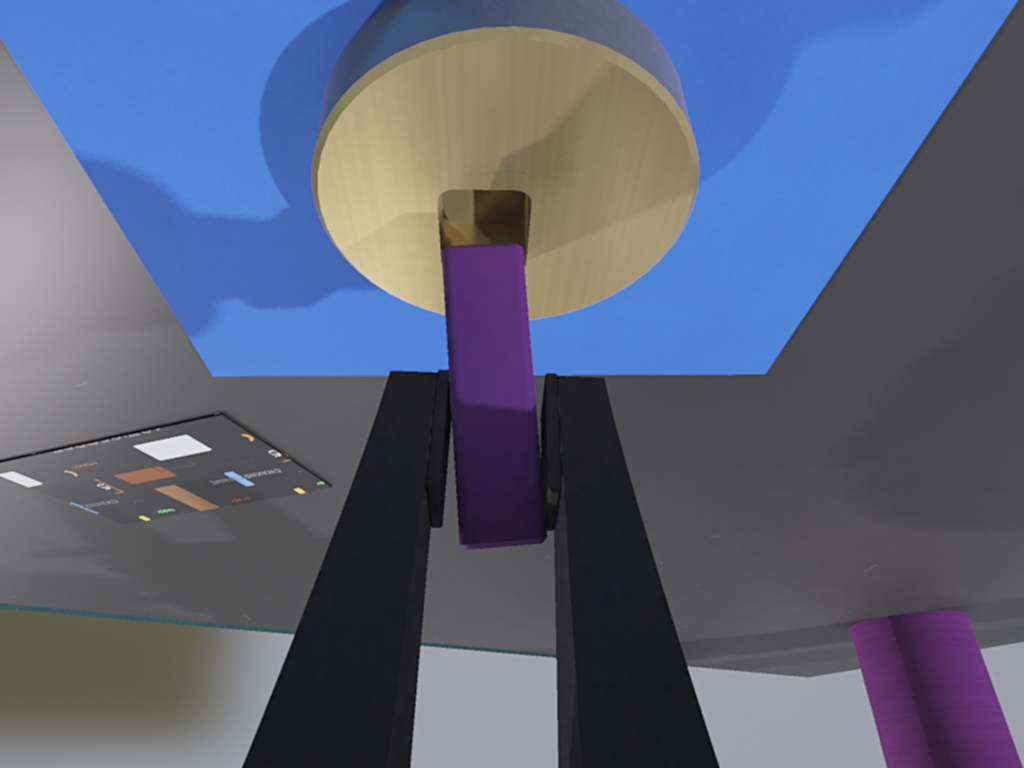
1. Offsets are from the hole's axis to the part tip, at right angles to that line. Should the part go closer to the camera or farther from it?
Closer
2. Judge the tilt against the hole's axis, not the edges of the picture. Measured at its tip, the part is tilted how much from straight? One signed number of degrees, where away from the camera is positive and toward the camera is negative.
-21°
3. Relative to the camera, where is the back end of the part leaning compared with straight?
Away from the camera
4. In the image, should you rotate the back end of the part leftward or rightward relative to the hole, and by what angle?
Leftward, 3°
